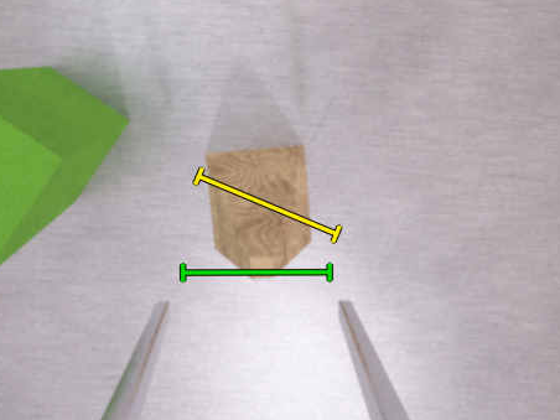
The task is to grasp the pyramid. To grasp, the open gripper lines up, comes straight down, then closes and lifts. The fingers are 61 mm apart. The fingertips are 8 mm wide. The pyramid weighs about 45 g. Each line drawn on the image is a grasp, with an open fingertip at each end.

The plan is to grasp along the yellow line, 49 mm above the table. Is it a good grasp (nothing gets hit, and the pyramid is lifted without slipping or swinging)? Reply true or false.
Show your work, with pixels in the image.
Open fingertips: [198, 176] and [336, 234]
Way in: clear.
The fingers overlap it by 9 mm from their tips.
They meet a corner or a slope.
That's too steep for friction to hold.
Answer: false
